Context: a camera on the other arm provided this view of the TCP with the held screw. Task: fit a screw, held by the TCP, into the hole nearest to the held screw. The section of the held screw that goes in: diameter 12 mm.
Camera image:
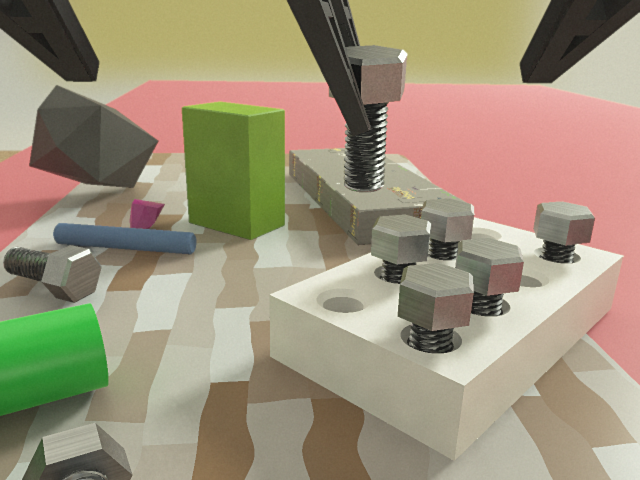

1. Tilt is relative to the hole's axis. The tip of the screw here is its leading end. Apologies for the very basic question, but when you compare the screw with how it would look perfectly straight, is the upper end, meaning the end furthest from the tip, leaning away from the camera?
No
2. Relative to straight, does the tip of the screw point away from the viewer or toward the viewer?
away
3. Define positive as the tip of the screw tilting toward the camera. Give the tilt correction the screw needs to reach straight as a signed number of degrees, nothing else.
8
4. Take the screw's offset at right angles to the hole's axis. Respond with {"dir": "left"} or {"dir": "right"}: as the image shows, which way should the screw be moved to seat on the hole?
{"dir": "left"}
